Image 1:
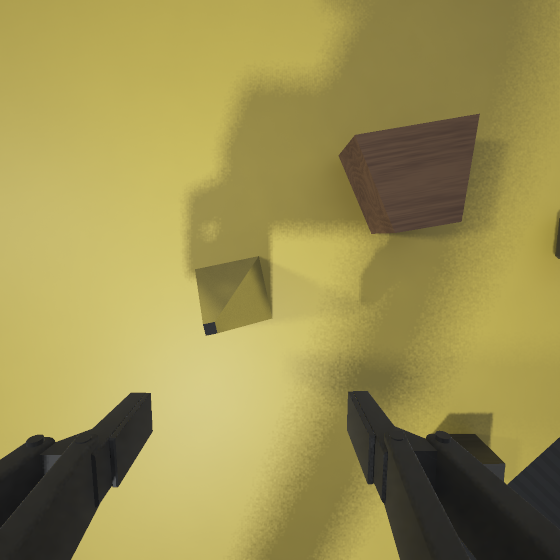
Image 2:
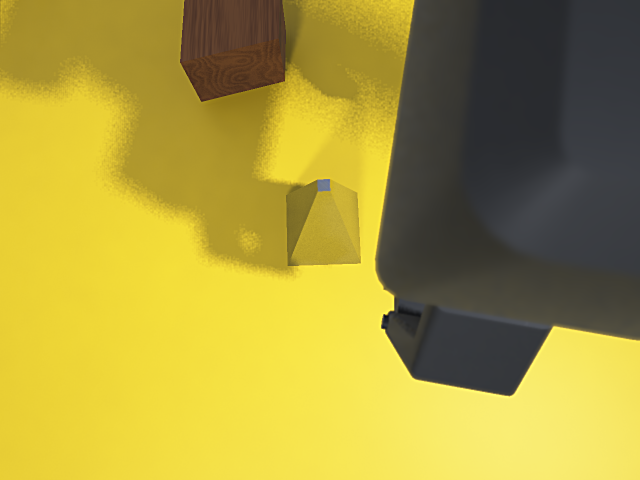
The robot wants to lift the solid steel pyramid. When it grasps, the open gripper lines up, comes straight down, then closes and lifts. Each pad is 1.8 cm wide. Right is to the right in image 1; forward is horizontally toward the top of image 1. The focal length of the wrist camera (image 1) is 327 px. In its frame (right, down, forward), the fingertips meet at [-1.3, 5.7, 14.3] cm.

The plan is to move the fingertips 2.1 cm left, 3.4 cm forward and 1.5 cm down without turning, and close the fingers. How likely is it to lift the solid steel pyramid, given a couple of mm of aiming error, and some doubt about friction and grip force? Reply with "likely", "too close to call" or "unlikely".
likely
